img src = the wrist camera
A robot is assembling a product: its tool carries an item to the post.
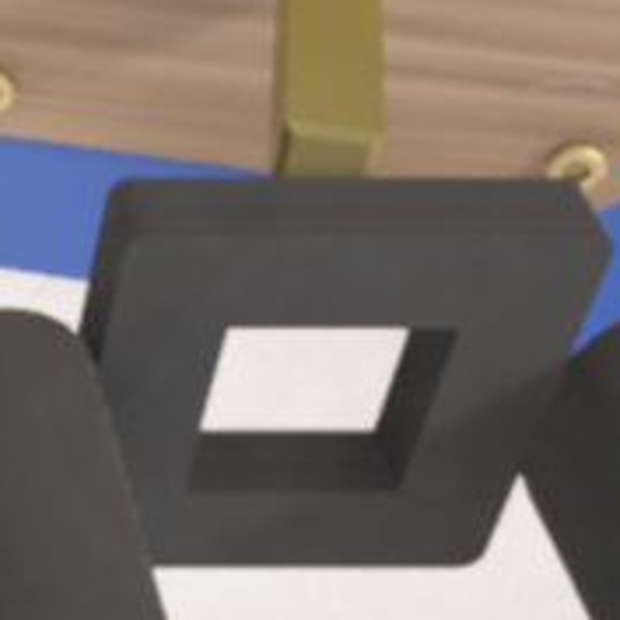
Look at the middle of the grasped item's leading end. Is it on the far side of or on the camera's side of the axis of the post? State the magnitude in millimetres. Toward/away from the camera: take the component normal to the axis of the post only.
Far side, 9.6 mm
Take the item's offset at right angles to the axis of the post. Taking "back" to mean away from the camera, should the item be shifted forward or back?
forward
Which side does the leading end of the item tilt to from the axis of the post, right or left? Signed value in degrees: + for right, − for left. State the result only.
-16
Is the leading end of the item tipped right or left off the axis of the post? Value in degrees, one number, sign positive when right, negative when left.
-16
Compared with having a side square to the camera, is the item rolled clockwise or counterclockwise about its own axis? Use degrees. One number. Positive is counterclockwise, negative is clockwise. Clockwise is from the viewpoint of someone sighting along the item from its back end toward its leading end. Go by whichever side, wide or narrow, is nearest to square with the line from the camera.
-28
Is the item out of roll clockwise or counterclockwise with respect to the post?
Clockwise
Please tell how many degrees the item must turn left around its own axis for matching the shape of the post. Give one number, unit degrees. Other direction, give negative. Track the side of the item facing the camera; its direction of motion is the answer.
+2
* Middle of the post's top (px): (324, 170)
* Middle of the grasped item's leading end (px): (292, 351)
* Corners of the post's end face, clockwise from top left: (293, 135), (371, 145), (355, 204), (279, 193)
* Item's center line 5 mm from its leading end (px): (311, 399)
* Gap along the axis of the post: 8.7 mm
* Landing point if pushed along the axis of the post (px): (294, 275)
